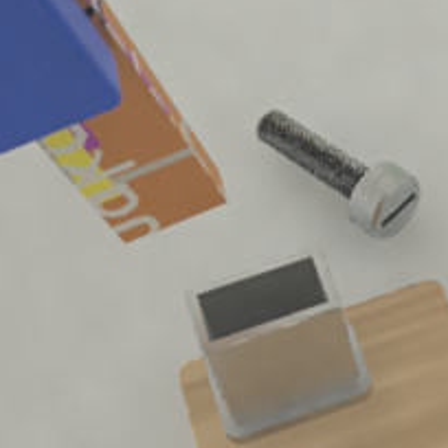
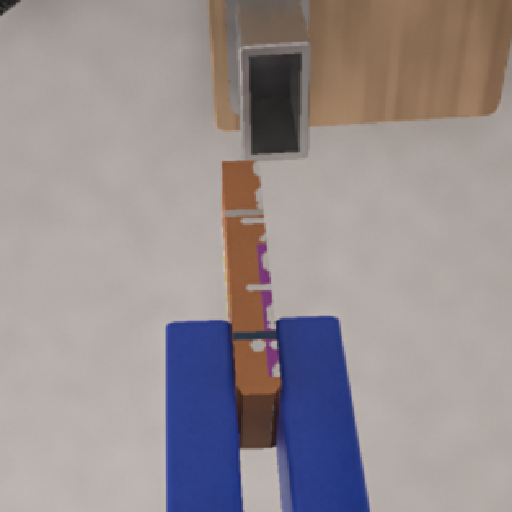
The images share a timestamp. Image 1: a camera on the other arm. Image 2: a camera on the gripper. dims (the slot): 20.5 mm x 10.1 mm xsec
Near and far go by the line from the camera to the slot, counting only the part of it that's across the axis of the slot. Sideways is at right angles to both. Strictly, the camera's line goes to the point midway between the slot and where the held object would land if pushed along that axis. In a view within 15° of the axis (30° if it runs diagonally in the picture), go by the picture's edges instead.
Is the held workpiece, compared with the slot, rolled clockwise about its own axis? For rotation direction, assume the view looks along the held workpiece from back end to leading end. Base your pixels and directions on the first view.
yes
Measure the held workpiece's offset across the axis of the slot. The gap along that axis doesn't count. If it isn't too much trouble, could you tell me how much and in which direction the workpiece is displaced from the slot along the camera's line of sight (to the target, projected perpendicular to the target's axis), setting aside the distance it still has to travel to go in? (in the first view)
8.6 mm away from the camera
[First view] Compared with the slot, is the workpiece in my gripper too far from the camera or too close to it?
It's too far from the camera.
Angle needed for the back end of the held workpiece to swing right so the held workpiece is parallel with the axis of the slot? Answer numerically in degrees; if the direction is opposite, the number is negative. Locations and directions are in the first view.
10
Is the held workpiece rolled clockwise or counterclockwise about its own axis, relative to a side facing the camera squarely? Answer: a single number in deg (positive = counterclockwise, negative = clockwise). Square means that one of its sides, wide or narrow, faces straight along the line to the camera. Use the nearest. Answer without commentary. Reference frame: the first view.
-18
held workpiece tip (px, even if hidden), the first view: (175, 210)
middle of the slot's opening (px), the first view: (262, 298)
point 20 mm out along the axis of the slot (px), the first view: (237, 227)
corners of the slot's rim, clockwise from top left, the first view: (196, 294), (312, 256), (329, 301), (209, 342)
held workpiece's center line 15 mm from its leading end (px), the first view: (133, 155)
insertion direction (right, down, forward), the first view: [0.05, 0.59, 0.81]
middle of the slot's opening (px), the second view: (275, 106)
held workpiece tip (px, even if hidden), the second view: (239, 194)
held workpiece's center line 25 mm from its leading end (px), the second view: (246, 289)
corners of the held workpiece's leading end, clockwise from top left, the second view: (226, 162), (252, 161), (250, 223), (226, 224)
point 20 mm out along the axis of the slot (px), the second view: (282, 155)
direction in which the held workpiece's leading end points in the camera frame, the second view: [-0.03, -0.82, 0.57]
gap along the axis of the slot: 18.6 mm
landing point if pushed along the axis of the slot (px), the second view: (235, 147)
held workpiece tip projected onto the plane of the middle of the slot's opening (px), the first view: (202, 276)
